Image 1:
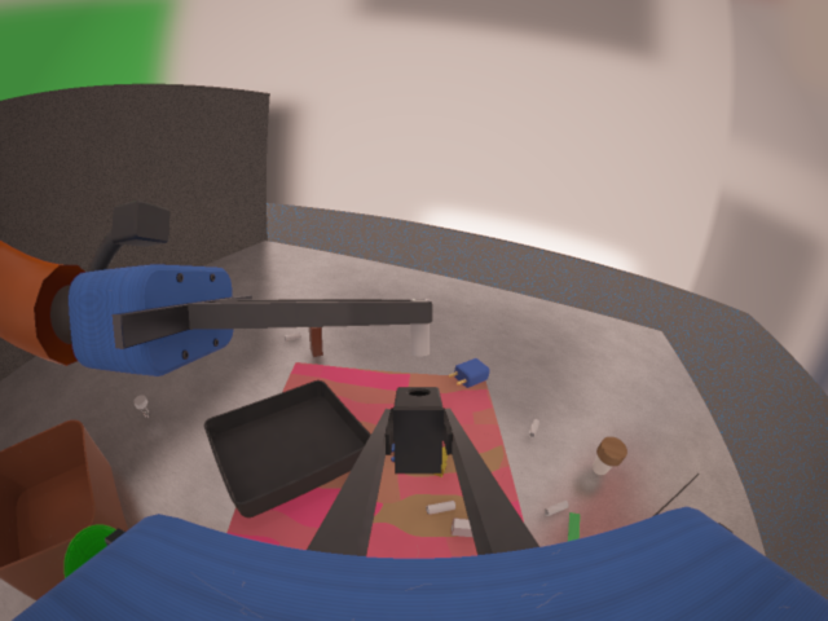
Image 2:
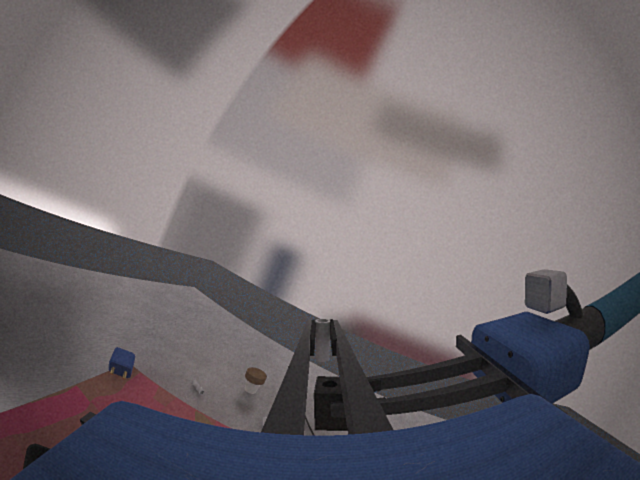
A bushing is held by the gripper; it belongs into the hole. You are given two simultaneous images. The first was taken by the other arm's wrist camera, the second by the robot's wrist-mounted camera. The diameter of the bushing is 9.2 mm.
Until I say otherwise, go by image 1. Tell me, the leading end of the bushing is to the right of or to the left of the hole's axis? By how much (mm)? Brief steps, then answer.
Tip at (420, 354), hole at (418, 392)
Gap along the axis ≈ 18.5 mm
Pushed straight in, it lands at (419, 389)
Its miss has a component of 1.1 px right
Scale that way ≈ 1.98 px/mm
Offset = 1.1 / 1.98 = 0.6 mm
Answer: 0.6 mm right

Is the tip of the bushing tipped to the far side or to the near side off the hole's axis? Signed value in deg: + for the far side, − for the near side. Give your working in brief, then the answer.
If it were straight, the bushing would be seen about 77° from end-on
It's seen about 77° from end-on
Its tail end leans 77 - 77 = 0°
Answer: 0

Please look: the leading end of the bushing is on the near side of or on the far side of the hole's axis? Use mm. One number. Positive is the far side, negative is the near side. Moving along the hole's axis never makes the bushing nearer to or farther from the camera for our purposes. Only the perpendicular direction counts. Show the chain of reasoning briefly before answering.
Image 1: tip at (420, 354), hole at (418, 392)
Image 2: tip at (322, 359), hole at (329, 383)
Let g be the gap along the axis, d the offset away from image 1's camera, and s the offset to the right in image 1
s ≈ 0.6 mm
In image 1 it looks 19.0 mm out along the axis: 0.94 g + 0.33 d = 19.0
In image 2 it looks -4.8 mm across the axis (right is positive): -1.0 d + 0.06 s = -4.8
Solving: g = 18.5 mm, d = 4.8 mm
Answer: 4.8

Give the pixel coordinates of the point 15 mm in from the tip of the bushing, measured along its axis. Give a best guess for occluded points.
(420, 324)

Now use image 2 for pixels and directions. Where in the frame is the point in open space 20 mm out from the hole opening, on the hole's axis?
(329, 357)

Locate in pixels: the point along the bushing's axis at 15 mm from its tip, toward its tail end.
(322, 338)

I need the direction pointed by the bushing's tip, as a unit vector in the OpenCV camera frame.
[0.00, 1.00, -0.02]

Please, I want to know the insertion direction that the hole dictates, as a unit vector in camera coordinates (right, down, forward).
[0.01, 1.00, -0.02]

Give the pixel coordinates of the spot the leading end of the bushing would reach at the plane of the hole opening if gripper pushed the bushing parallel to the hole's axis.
(322, 382)

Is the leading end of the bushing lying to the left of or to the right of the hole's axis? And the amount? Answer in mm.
4.8 mm left
